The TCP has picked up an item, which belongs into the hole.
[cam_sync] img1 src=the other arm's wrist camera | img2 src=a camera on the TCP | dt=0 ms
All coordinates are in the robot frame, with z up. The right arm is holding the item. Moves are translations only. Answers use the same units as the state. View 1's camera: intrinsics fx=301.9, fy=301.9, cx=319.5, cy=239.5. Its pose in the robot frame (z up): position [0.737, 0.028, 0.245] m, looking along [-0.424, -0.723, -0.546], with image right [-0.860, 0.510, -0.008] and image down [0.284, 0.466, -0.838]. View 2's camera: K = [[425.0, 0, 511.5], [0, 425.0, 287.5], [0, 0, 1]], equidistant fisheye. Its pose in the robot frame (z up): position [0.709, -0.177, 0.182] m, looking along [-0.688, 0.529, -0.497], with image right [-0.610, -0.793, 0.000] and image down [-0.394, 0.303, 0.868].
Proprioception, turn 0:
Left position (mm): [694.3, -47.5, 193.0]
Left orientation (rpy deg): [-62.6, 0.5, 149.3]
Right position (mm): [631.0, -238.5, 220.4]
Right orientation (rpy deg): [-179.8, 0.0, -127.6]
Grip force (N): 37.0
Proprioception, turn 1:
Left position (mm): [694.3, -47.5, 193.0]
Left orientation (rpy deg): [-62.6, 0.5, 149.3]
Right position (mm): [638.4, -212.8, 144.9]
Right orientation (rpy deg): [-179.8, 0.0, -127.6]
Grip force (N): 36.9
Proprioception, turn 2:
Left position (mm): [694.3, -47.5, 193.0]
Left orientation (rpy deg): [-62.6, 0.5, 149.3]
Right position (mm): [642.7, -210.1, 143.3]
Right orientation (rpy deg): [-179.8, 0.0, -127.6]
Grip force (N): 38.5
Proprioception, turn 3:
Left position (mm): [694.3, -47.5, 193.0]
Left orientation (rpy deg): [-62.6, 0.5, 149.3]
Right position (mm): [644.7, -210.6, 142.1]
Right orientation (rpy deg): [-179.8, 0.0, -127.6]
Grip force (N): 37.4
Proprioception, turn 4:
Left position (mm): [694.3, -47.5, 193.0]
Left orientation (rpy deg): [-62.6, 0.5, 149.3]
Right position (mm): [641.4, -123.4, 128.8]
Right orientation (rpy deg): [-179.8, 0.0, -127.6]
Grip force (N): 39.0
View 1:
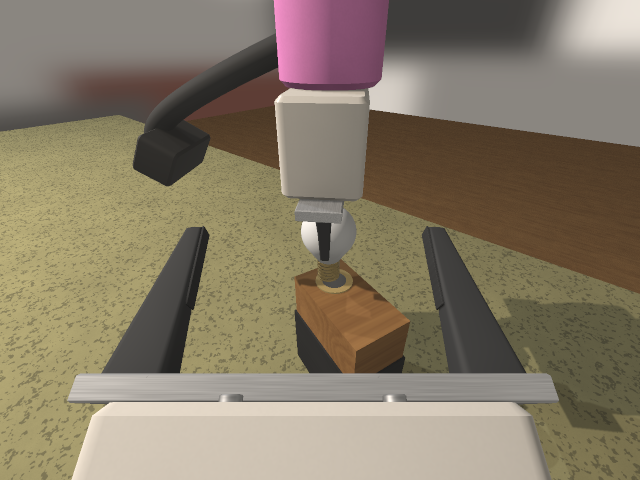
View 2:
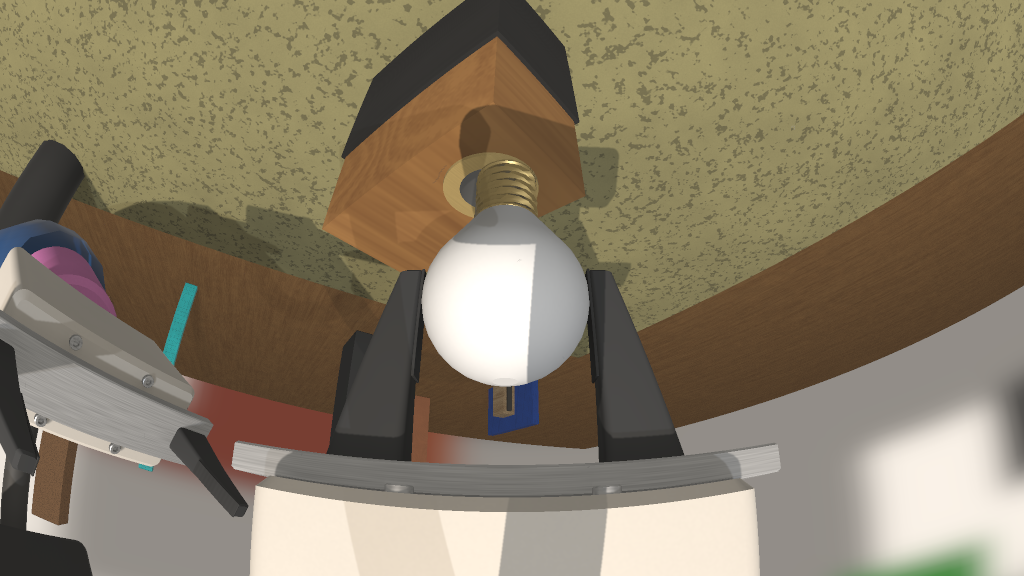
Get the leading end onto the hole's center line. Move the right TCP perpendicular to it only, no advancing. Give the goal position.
[640.5, -116.8, 128.8]

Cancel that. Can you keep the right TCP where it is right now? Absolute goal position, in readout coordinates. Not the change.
[641.4, -123.4, 128.8]
